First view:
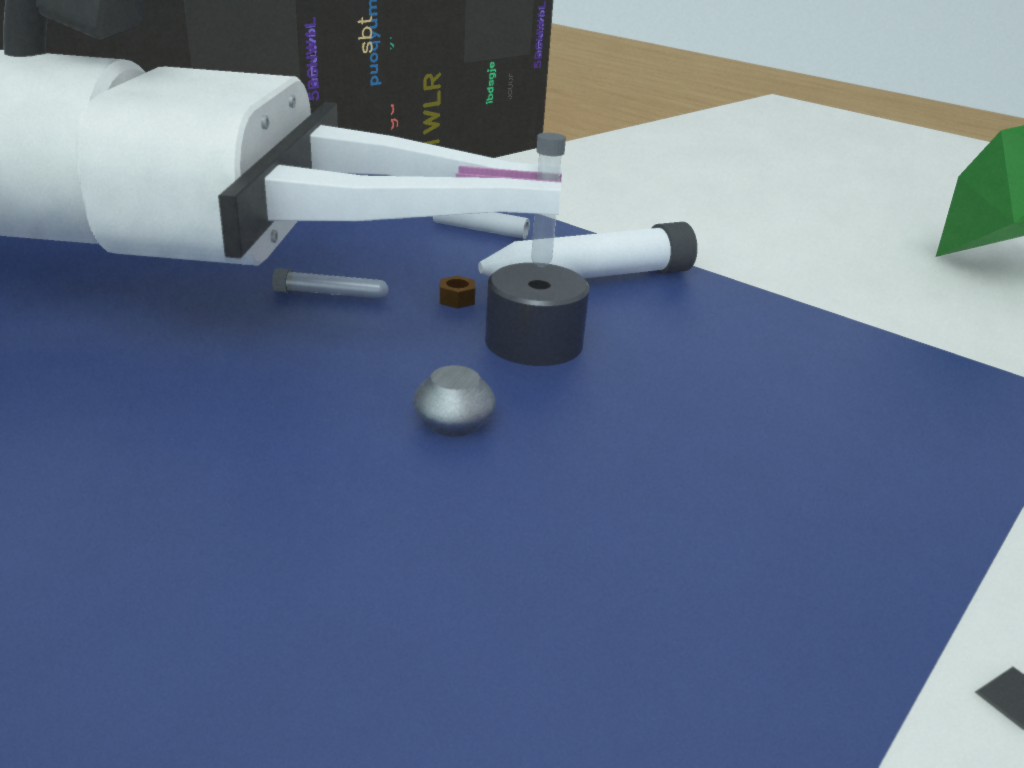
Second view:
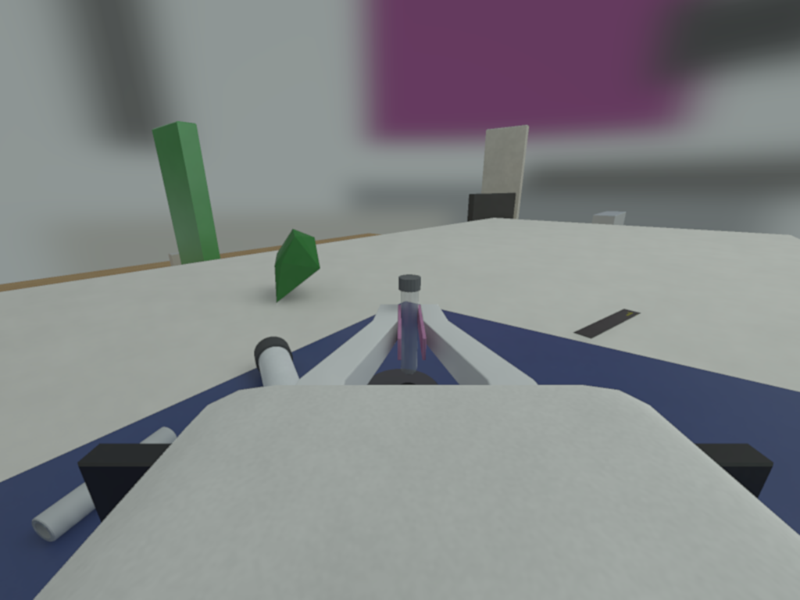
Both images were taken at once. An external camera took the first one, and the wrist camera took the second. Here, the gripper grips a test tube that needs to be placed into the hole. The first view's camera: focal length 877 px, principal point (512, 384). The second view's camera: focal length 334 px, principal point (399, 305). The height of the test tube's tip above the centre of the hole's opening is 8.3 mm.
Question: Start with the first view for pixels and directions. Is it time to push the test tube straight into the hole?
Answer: Yes. It's lined up and straight, so push it straight in.
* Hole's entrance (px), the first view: (539, 284)
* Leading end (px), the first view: (541, 265)
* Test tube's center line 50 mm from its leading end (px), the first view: (551, 140)
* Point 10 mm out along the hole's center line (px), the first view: (541, 261)
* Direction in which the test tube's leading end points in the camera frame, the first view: [-0.06, 0.86, 0.50]
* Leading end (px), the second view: (408, 373)
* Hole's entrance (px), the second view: (408, 387)
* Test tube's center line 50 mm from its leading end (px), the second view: (409, 280)
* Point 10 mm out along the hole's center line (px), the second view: (408, 370)
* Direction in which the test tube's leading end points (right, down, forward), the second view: [0.00, 0.94, 0.33]
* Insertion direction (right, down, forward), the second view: [0.00, 0.94, 0.33]
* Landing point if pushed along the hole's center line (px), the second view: (408, 387)
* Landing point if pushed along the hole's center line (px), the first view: (539, 284)
